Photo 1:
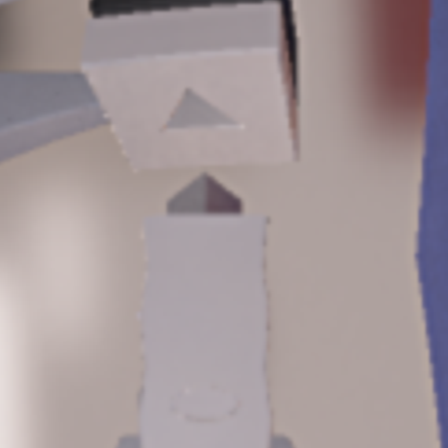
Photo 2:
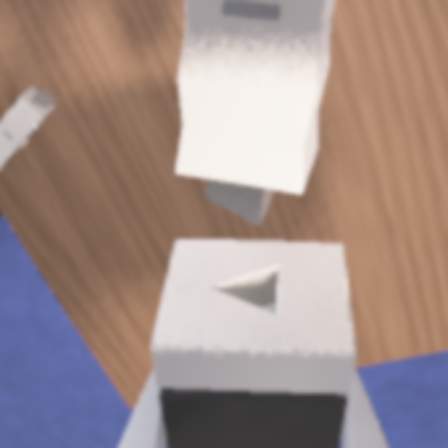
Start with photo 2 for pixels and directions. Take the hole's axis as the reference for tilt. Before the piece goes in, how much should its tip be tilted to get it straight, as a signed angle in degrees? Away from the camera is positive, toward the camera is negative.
+2°

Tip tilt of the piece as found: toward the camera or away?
As found, the tip is tilted 2° toward the camera.

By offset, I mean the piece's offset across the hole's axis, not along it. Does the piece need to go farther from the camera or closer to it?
Closer to the camera, by 1.7 mm.

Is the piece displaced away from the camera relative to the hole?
Yes

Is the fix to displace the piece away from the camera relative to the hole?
No

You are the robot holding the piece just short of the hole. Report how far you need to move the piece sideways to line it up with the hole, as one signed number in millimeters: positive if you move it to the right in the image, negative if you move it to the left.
+1.2 mm

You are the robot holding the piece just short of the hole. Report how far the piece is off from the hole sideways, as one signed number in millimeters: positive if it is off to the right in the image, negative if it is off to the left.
-1.2 mm

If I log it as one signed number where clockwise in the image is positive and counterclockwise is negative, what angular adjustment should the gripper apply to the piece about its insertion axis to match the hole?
-10°

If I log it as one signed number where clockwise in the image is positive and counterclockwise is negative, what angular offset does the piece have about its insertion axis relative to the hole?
10°

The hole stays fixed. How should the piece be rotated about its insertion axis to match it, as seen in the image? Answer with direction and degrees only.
counterclockwise 10 degrees

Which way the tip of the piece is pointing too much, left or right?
It points too much to the left.

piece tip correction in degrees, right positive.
4
